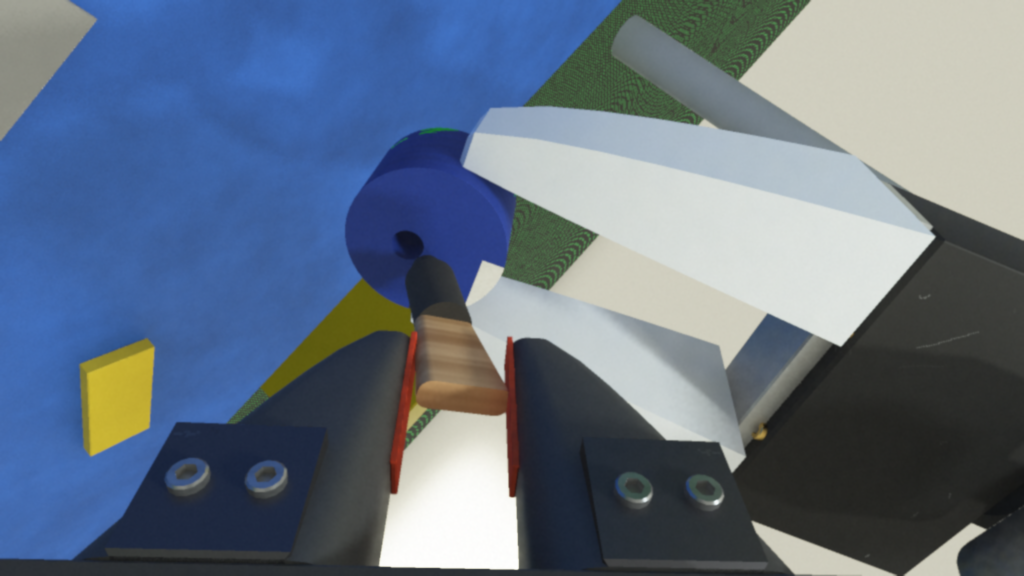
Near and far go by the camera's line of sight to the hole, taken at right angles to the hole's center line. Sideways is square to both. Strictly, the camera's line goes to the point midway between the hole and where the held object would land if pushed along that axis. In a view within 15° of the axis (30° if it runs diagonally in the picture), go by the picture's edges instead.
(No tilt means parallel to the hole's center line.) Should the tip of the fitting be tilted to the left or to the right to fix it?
The tip should be tilted to the right.
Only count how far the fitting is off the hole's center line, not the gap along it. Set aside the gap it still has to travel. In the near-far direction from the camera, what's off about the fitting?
It's too far from the camera.
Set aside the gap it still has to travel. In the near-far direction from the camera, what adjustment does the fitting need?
Move it nearer the camera.
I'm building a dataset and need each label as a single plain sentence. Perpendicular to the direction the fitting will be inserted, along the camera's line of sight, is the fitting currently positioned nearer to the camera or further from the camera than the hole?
It is positioned further from the camera.
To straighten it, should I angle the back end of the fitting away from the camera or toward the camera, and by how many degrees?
Away from the camera, 12 degrees
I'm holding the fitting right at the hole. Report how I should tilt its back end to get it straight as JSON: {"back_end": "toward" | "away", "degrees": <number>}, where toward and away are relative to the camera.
{"back_end": "away", "degrees": 12}
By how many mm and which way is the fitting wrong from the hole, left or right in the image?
6 mm right
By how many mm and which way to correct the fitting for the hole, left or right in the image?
6 mm left
